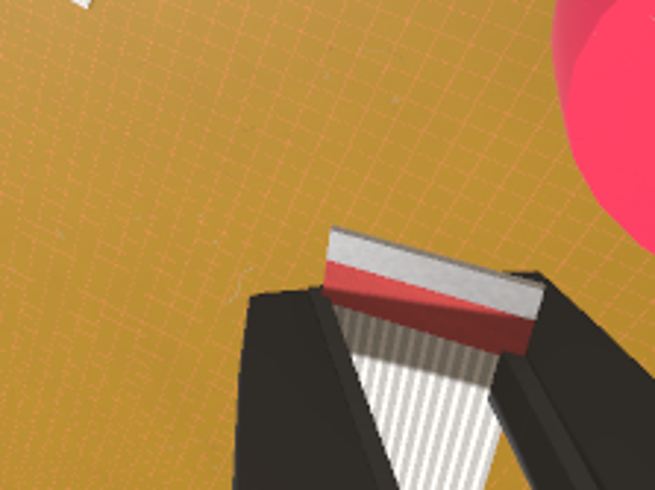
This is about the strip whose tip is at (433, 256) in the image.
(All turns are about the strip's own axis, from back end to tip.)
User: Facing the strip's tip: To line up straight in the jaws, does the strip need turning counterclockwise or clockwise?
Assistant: Counterclockwise
